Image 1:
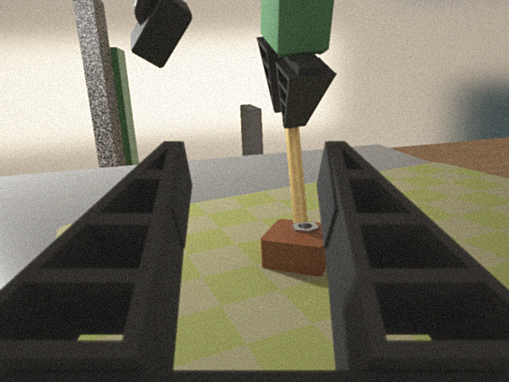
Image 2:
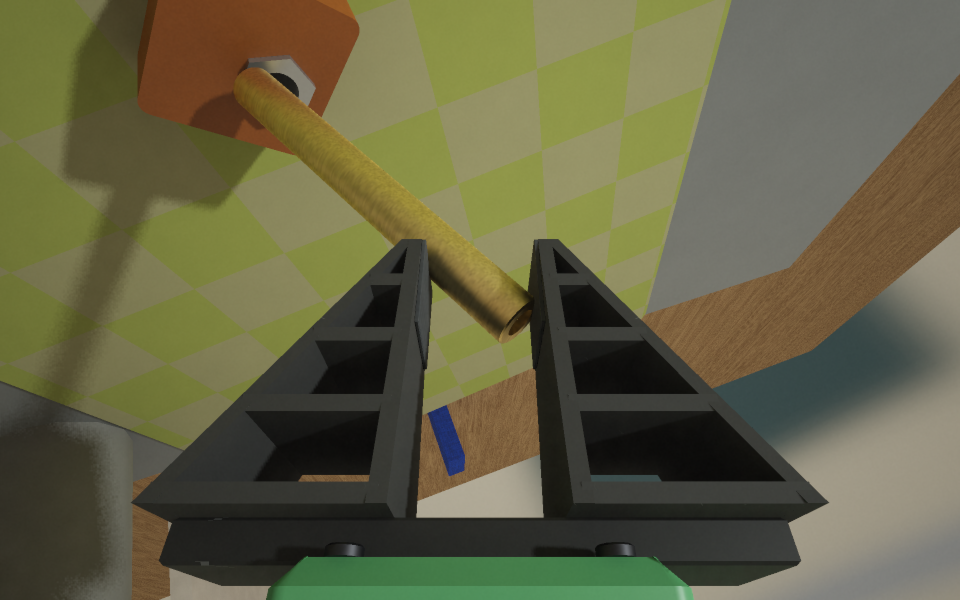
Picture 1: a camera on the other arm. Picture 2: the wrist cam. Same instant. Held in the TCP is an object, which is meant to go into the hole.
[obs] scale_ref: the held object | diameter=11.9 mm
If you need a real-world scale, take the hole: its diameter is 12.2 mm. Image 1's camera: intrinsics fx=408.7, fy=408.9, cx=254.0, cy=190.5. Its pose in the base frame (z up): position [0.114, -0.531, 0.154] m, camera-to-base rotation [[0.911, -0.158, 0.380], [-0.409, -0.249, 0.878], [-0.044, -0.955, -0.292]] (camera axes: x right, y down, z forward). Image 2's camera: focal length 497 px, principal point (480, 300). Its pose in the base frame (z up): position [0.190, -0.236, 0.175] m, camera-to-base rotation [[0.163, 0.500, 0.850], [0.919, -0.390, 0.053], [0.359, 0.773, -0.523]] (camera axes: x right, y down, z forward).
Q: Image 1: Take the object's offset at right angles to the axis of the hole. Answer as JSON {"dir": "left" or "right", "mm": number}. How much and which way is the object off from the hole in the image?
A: {"dir": "left", "mm": 3.7}
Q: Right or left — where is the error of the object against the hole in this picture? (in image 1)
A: Left
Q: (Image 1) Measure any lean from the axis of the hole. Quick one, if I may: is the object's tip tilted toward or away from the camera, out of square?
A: Toward
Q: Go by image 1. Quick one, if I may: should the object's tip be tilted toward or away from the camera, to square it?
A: Away
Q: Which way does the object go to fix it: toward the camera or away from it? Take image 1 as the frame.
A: Away from the camera, 7.1 mm.
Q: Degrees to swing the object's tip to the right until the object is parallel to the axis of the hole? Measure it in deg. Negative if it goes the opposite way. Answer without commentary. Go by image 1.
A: -5
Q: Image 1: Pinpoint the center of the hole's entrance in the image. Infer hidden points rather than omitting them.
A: (305, 225)
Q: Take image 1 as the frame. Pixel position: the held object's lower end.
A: (300, 222)
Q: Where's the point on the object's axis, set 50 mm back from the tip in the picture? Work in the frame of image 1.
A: (295, 161)
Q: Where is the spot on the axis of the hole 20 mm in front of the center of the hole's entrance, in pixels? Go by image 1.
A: (305, 202)
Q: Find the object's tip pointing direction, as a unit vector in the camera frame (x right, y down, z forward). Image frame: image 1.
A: [0.08, 0.99, -0.11]
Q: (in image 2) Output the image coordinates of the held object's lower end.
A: (254, 88)
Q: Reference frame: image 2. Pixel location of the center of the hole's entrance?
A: (277, 92)
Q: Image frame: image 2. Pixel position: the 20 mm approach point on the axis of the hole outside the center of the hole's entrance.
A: (288, 132)
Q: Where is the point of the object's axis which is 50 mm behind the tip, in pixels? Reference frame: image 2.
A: (363, 184)
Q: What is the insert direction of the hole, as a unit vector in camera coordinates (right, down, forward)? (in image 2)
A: [-0.36, -0.77, 0.52]
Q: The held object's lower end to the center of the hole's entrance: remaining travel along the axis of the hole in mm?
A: 5.7 mm
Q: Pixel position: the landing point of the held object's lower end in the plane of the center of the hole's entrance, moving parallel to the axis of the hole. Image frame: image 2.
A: (251, 77)
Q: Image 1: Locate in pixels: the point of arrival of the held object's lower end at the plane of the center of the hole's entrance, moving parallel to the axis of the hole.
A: (300, 229)
